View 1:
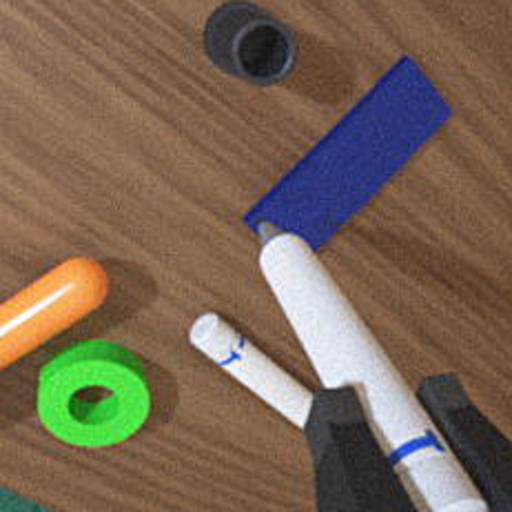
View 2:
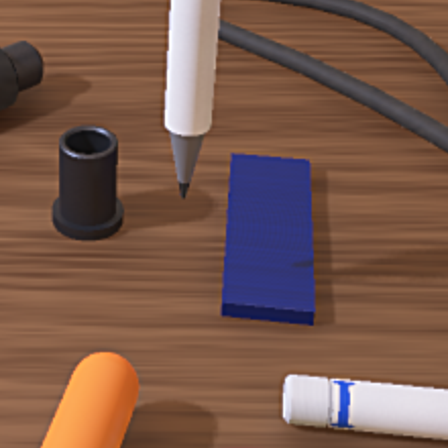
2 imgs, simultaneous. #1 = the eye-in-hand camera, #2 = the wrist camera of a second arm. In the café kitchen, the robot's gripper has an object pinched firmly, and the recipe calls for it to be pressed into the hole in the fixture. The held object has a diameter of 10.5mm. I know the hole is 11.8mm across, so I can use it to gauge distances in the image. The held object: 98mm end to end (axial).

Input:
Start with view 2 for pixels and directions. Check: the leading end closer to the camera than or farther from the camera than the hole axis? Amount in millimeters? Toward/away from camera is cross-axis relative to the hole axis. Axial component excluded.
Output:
closer, 29.5 mm
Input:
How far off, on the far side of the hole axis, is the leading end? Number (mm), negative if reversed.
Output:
-29.5
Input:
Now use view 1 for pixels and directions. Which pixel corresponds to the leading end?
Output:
[259, 218]
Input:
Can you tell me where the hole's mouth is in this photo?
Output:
[265, 53]
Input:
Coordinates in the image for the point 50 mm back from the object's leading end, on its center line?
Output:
[331, 331]
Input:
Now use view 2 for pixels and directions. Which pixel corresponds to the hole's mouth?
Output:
[88, 140]
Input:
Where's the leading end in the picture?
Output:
[183, 197]
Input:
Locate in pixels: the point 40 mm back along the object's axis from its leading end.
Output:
[192, 50]
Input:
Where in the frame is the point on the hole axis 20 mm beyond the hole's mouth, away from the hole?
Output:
[89, 74]
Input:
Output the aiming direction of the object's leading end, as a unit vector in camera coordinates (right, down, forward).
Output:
[0.01, 0.85, 0.53]
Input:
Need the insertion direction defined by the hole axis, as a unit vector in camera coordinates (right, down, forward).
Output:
[0.01, 0.85, 0.53]
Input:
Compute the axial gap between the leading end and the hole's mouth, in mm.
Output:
4.6 mm
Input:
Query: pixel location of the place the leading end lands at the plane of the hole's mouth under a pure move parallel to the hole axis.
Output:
[182, 212]
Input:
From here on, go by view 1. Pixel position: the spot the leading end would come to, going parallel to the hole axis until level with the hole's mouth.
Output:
[255, 211]
